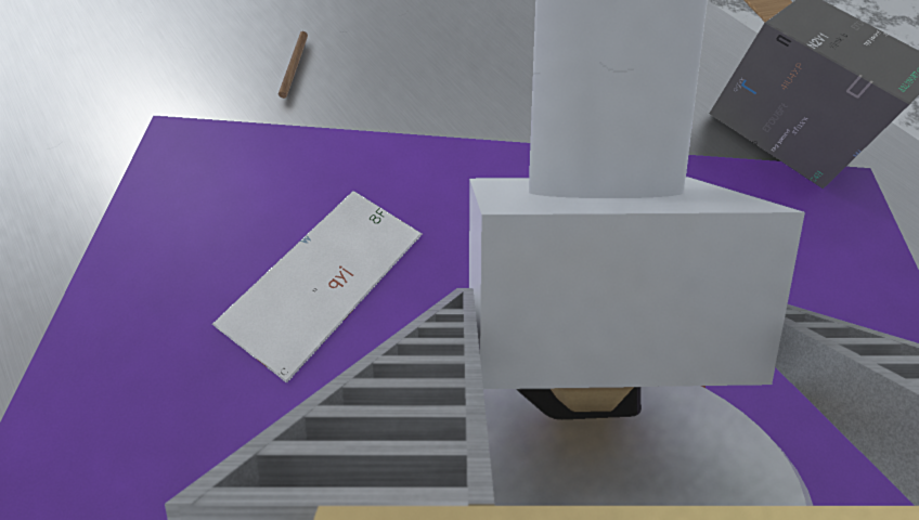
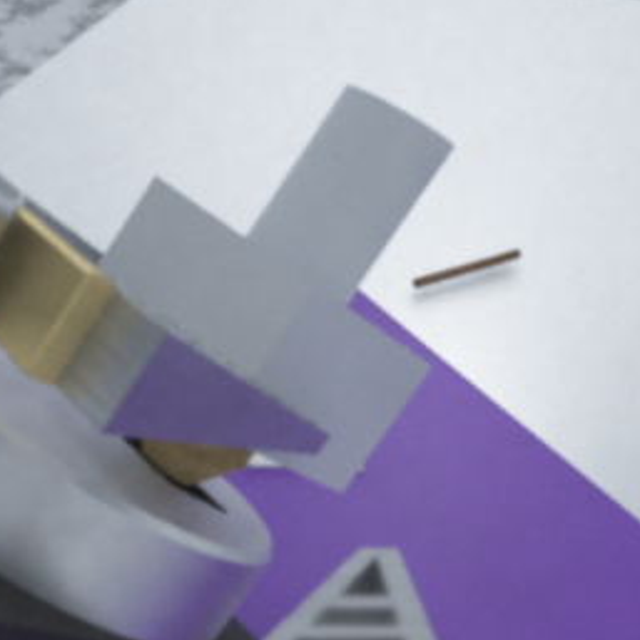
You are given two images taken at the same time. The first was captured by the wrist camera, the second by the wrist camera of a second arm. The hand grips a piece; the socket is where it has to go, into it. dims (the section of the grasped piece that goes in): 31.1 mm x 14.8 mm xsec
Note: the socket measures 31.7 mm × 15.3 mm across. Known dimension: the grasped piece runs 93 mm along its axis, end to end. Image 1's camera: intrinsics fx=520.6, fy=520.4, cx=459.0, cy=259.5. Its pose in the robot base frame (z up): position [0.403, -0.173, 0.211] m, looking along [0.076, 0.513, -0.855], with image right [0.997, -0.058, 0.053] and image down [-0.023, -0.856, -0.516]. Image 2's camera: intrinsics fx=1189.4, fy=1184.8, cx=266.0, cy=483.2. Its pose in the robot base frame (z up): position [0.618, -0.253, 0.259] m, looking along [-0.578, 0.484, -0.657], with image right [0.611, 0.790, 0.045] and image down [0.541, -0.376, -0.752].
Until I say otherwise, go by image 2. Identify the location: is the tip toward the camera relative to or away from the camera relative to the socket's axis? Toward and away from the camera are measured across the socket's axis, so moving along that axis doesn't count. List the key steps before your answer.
Image 2: tip at [161, 465], socket at [167, 467]
Image 1: tip at [589, 403], socket at [585, 399]
Let g be the gap along the axis, d the offset away from image 2's camera, and s the offset to the right in image 2
s ≈ -1.3 mm
In image 2 it looks -0.2 mm out along the axis: 0.98 g + 0.2 d = -0.2
In image 1 it looks 0.9 mm across the axis (right is positive): -0.87 d + 0.49 s = 0.9
Solving: g = 0.2 mm, d = -1.8 mm
Answer: toward
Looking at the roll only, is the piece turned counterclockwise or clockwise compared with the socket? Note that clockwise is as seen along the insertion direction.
clockwise
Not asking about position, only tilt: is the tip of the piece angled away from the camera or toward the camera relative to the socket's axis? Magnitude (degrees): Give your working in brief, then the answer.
If it were straight, the piece would be seen about 79° from end-on
It's seen about 79° from end-on
Its tail end leans 79 - 79 = 0°
Answer: 0 degrees
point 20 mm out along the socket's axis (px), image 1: [591, 326]
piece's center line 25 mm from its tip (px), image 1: [596, 310]
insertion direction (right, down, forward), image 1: [0.00, 0.96, 0.29]
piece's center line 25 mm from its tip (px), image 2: [223, 374]
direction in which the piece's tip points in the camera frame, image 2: [-0.56, 0.81, 0.16]
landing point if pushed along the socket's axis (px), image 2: [161, 465]
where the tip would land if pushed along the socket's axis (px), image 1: [589, 403]
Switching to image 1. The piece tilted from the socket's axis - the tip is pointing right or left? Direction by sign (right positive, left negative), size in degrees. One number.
0
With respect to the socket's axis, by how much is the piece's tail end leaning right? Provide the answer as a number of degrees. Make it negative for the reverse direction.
0
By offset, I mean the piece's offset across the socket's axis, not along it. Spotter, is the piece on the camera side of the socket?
Yes
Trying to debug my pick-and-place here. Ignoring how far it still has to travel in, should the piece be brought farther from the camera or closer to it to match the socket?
Farther
